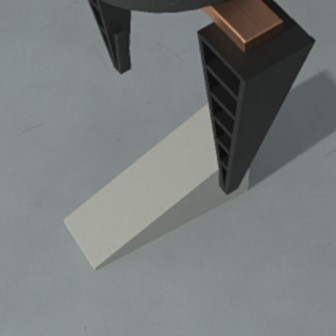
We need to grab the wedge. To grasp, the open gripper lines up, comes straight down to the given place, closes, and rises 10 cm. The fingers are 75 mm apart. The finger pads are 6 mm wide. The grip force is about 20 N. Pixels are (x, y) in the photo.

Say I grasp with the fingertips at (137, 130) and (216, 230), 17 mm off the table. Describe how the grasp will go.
It's held firmly, and lifts cleanly.
